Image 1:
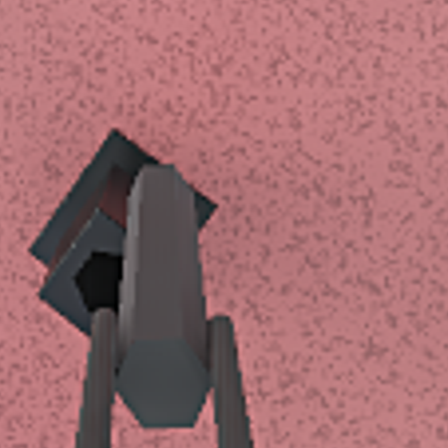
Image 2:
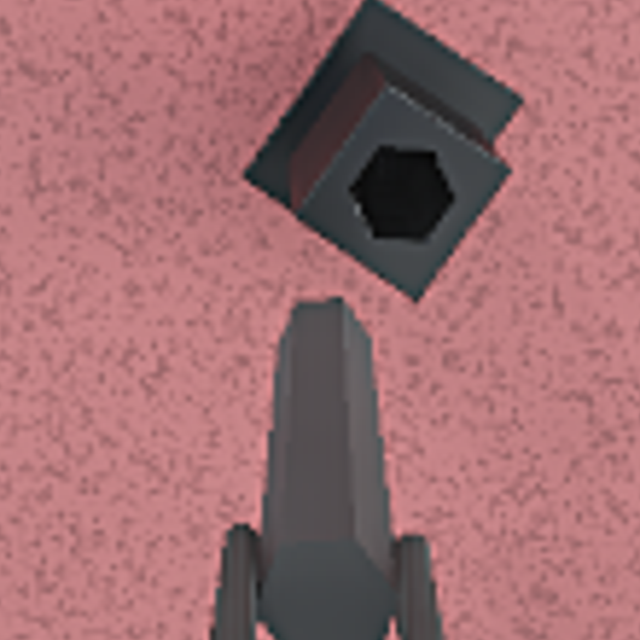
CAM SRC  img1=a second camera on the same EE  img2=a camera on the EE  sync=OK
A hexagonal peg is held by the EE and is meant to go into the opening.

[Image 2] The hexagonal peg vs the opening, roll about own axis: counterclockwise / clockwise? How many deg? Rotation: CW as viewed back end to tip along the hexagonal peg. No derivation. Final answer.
counterclockwise, 12 deg

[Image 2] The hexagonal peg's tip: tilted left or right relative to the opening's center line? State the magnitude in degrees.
right, 2 deg

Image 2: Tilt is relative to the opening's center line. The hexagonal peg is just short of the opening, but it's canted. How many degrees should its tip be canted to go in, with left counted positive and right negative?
+2°

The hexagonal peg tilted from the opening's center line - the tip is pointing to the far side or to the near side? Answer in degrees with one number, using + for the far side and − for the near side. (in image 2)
2

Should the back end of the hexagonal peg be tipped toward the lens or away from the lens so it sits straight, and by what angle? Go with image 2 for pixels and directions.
Away from the lens, 2°

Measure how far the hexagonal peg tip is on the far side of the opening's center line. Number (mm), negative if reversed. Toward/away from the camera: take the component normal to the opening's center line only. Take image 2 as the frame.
18

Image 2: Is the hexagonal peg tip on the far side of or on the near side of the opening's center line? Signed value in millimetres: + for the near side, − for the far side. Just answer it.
-18
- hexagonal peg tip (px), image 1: (161, 193)
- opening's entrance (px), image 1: (108, 284)
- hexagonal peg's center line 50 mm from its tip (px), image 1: (162, 291)
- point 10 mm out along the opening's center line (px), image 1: (103, 303)
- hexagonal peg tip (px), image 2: (323, 339)
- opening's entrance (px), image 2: (402, 194)
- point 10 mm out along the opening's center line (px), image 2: (409, 211)
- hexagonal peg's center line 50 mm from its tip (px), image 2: (325, 476)
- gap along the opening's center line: 2 mm
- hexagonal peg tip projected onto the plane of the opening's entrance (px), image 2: (322, 333)
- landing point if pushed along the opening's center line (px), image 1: (161, 190)
